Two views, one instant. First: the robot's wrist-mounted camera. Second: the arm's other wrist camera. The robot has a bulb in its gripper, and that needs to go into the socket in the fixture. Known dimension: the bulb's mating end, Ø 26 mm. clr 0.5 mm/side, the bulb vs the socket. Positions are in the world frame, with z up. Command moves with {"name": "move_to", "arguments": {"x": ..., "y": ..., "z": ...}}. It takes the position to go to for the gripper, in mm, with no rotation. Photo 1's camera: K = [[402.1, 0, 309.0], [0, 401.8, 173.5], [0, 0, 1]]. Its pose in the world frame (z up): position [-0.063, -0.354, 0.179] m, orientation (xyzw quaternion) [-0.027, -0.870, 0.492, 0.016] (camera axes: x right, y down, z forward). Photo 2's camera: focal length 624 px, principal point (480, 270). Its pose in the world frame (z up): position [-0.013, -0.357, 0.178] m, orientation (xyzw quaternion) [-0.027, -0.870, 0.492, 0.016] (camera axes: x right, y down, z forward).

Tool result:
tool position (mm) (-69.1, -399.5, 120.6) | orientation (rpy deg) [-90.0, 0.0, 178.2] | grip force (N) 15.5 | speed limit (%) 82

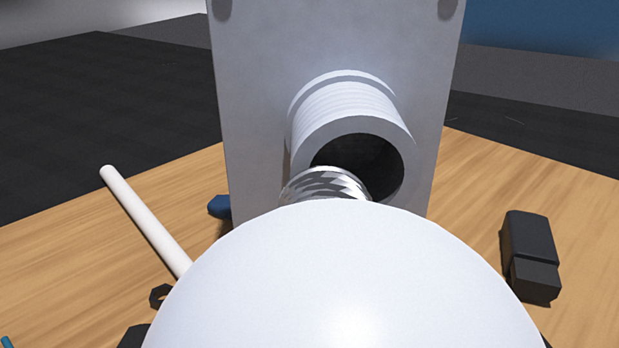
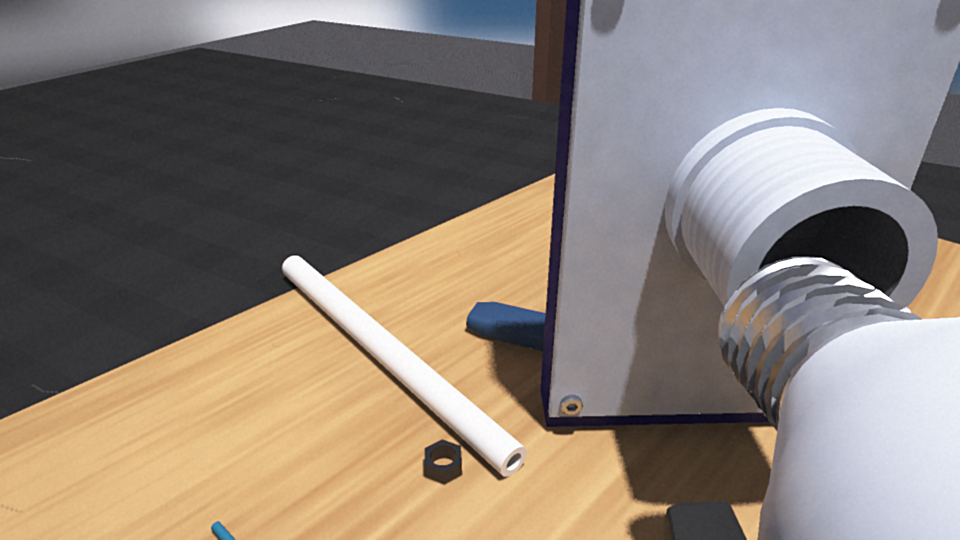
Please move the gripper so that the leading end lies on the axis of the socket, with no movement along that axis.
{"name": "move_to", "arguments": {"x": -78.2, "y": -399.2, "z": 126.4}}

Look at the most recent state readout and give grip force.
15.5 N
